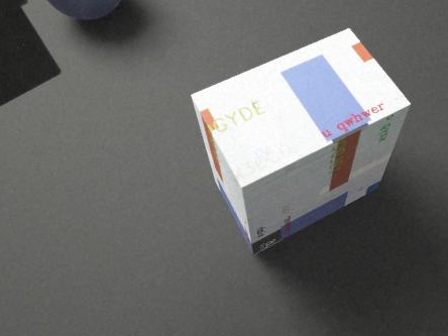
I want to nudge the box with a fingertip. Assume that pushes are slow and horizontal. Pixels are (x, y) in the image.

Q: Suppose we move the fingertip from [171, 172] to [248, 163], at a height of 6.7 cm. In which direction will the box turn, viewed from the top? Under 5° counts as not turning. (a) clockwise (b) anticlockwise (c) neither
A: b
